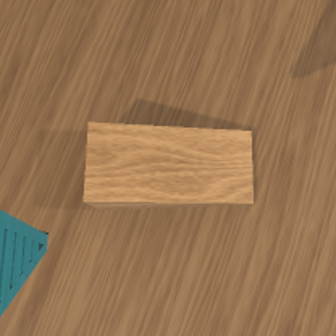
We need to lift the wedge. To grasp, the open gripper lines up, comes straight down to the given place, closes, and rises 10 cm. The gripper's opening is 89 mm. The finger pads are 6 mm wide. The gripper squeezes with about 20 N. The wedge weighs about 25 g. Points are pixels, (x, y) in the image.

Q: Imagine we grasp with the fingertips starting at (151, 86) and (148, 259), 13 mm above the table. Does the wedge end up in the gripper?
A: Yes
